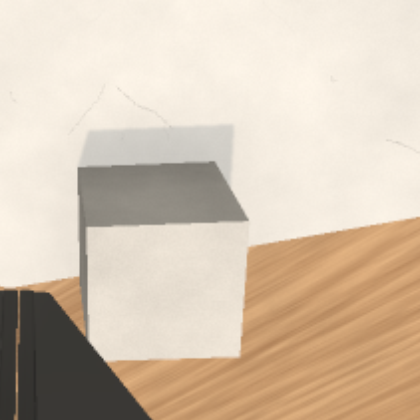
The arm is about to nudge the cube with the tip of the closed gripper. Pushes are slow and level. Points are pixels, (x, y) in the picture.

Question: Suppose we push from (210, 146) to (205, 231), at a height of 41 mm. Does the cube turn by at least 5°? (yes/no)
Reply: yes
